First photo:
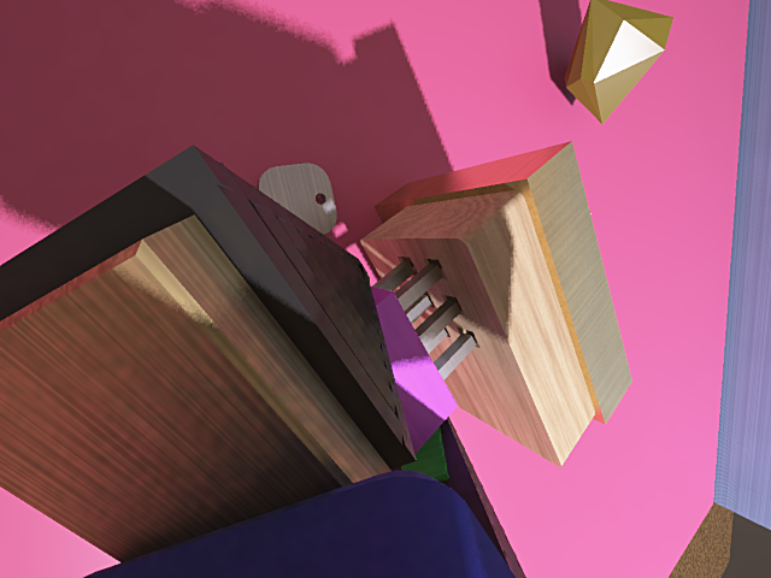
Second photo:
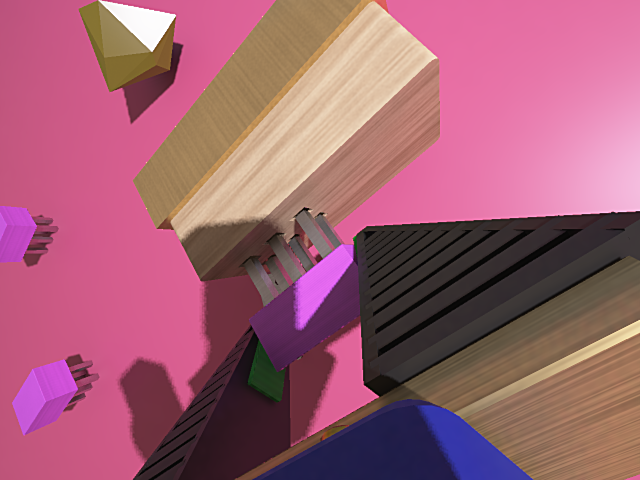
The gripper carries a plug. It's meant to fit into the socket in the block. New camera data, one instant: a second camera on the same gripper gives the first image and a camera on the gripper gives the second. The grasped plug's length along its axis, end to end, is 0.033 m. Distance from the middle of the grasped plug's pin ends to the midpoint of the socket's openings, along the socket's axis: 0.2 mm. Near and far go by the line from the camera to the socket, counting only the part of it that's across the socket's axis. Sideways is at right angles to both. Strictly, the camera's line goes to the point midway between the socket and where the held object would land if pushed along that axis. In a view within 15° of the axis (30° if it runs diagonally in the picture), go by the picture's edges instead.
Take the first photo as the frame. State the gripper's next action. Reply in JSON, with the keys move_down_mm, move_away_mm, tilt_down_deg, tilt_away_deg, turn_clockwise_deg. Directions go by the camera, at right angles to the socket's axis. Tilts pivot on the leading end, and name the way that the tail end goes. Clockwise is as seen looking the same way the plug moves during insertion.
{"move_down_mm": -0.4, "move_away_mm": 0.2, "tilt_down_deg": 0, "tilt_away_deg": 0, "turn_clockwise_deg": 0}
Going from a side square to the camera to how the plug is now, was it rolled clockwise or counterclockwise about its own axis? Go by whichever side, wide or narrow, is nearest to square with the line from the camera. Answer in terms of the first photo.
clockwise
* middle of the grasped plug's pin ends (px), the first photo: (438, 302)
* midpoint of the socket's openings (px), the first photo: (438, 301)
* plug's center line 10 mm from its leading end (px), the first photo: (415, 325)
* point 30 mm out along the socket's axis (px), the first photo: (359, 373)
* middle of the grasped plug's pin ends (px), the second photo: (285, 239)
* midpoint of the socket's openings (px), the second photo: (284, 239)
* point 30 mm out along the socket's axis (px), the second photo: (335, 316)
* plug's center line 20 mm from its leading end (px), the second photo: (317, 289)
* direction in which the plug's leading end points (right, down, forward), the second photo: [-0.56, -0.78, 0.28]
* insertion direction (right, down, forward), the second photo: [-0.56, -0.78, 0.28]
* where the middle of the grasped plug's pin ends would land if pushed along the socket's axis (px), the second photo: (284, 238)
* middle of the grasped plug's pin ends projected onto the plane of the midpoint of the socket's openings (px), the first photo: (439, 302)
